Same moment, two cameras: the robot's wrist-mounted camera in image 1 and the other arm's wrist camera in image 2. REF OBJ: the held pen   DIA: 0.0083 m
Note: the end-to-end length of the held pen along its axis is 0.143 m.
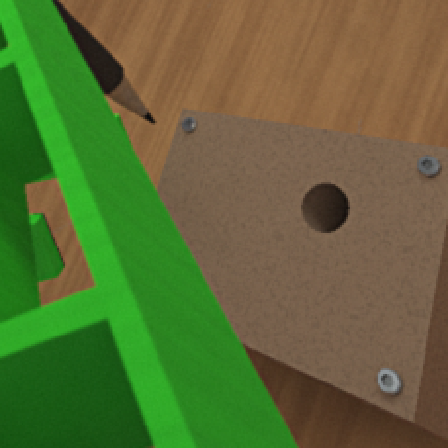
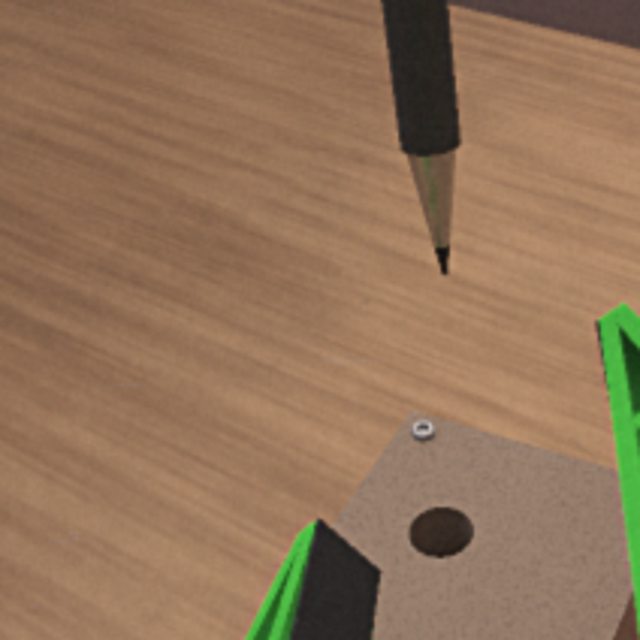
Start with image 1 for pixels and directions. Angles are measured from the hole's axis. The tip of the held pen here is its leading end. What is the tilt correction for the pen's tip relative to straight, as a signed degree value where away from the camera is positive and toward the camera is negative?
-5°
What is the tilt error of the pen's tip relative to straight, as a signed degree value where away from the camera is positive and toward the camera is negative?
+5°
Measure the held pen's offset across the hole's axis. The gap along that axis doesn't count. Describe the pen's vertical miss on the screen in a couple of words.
Too far down
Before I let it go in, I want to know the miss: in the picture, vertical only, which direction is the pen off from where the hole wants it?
Down
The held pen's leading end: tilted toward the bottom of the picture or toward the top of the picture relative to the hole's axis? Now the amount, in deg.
down, 9°
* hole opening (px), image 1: [325, 207]
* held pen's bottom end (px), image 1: [153, 122]
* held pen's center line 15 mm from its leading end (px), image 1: [118, 88]
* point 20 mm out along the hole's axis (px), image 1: [279, 177]
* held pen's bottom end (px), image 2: [444, 274]
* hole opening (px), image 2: [441, 531]
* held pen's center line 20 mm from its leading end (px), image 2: [430, 140]
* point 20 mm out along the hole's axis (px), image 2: [435, 461]
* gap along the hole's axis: 63.7 mm
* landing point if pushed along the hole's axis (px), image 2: [462, 545]
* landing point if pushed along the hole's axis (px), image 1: [314, 226]
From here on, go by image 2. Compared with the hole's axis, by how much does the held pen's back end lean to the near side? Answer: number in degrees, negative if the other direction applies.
-10
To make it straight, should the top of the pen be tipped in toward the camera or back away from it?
It should be tipped 10 degrees in toward the camera.
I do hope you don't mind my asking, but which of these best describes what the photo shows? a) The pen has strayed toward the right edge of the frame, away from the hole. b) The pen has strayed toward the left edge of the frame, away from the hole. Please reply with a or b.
a
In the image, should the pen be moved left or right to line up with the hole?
Left
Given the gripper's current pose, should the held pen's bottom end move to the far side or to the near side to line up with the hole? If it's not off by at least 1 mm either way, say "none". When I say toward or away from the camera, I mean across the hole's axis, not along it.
far side
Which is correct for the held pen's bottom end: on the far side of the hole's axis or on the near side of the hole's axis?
near side
